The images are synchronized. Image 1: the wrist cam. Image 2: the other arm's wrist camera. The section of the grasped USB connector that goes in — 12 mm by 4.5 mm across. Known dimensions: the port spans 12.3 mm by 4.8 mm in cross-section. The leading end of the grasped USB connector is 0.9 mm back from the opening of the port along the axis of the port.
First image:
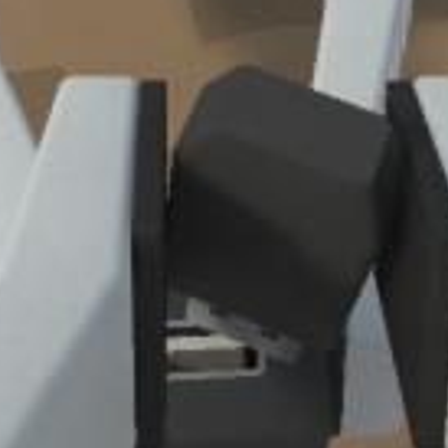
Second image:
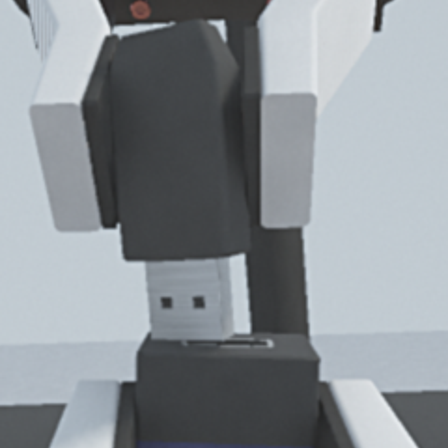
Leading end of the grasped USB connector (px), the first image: (246, 323)
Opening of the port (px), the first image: (197, 348)
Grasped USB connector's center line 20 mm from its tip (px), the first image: (267, 246)
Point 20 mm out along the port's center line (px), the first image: (190, 275)
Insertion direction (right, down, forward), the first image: [0.06, 0.56, 0.82]
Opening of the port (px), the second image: (227, 342)
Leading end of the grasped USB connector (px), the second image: (192, 338)
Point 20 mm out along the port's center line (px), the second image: (231, 208)
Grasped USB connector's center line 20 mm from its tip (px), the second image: (181, 202)
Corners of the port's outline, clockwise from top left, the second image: (187, 338), (267, 340), (269, 346), (185, 344)
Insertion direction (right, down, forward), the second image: [-0.02, 0.98, 0.17]
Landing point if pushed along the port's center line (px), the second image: (192, 344)
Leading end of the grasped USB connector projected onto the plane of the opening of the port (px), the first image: (246, 326)
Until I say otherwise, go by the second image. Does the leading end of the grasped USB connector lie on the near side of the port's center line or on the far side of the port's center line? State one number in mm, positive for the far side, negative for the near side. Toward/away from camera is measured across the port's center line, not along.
-2
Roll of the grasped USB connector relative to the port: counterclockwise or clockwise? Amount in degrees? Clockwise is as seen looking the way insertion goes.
25° clockwise
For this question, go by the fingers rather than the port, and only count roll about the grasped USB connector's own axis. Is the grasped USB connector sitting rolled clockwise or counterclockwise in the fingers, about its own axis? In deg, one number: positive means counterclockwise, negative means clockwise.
-22
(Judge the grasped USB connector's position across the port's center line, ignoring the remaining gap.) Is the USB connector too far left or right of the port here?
left
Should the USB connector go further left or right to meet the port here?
right
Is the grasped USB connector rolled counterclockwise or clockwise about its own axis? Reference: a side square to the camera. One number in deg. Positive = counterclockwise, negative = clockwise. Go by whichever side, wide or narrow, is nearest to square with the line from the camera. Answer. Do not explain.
-28
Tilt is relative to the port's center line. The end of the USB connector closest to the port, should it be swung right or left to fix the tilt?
It should be swung left.
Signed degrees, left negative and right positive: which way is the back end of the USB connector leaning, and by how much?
-6°
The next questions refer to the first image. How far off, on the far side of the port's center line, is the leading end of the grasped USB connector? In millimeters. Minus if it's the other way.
+2
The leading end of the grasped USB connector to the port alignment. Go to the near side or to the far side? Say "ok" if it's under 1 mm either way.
Near side
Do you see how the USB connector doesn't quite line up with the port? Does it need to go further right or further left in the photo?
It needs to go further left.
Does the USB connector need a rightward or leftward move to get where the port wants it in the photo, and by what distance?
Leftward, 5 mm
